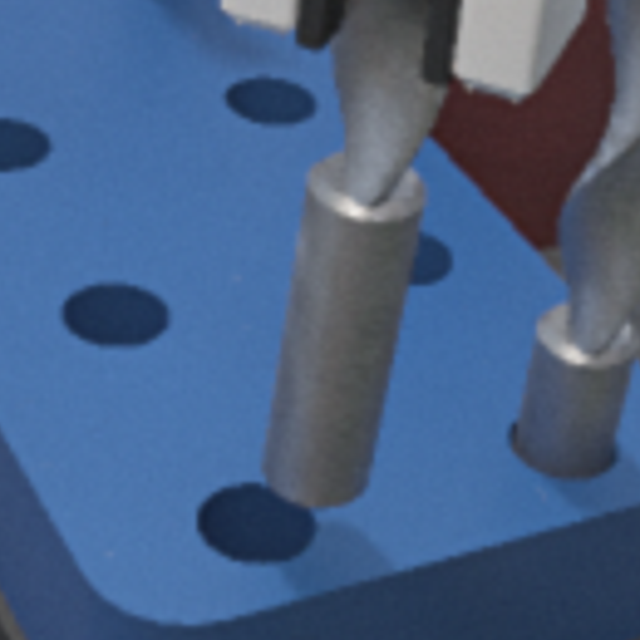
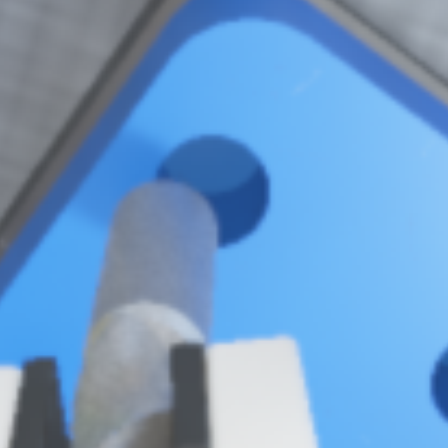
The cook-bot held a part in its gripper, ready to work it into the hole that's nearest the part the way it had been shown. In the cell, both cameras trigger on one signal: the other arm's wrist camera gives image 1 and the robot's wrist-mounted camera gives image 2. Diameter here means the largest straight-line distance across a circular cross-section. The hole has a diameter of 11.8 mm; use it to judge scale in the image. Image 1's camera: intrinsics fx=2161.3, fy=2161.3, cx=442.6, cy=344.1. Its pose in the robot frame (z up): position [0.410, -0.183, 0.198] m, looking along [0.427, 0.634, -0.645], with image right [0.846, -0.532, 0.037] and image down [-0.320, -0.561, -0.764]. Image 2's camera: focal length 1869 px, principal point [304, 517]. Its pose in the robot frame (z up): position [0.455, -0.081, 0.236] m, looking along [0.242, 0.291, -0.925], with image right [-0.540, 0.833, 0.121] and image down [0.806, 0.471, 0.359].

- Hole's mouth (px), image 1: [256, 523]
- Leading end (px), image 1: [314, 479]
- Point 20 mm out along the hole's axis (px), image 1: [275, 362]
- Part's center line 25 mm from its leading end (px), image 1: [352, 268]
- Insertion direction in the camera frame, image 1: [-0.14, 0.79, 0.59]
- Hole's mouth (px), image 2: [212, 192]
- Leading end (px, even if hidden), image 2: [164, 228]
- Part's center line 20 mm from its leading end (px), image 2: [154, 302]
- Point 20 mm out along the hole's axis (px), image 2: [213, 256]
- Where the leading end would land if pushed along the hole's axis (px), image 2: [165, 207]
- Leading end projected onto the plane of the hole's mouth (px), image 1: [307, 532]
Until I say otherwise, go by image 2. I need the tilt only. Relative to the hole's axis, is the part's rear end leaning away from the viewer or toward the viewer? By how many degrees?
1° away
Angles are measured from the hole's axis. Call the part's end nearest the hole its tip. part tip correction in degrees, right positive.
-2
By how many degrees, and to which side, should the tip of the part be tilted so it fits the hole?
2° to the left
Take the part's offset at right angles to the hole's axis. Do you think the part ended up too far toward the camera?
No
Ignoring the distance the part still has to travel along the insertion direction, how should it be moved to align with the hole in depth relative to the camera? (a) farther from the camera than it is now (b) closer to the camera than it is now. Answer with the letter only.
b
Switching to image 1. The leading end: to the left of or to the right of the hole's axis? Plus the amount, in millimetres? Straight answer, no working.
5.0 mm right
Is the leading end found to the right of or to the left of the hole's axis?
Right
